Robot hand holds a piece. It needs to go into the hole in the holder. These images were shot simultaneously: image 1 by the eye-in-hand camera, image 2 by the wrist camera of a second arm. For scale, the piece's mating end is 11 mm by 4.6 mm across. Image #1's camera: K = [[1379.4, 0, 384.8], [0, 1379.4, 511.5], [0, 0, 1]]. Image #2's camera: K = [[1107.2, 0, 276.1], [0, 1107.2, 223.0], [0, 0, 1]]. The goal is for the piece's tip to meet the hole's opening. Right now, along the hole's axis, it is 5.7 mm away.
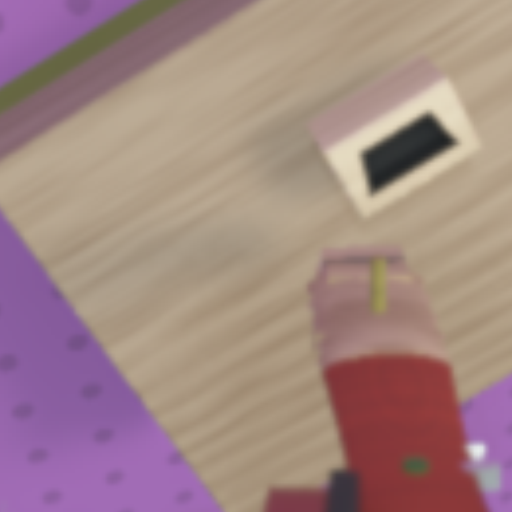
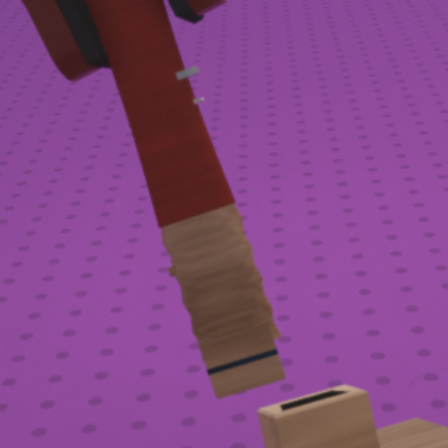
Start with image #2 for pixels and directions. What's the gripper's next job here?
Tilt the piece's rear end 6° right, pivoting on its tip. Twist it 29° counterclockwise, as seen from its rear end. Move the piece 8.1 mm right and 9.3 mm to the far side. Then push it straight in.
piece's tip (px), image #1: (361, 265)
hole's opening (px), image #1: (404, 151)
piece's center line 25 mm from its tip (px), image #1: (385, 363)
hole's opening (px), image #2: (311, 399)
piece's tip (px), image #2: (254, 385)
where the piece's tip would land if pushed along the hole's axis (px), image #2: (262, 422)
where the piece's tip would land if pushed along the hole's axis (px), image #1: (351, 248)
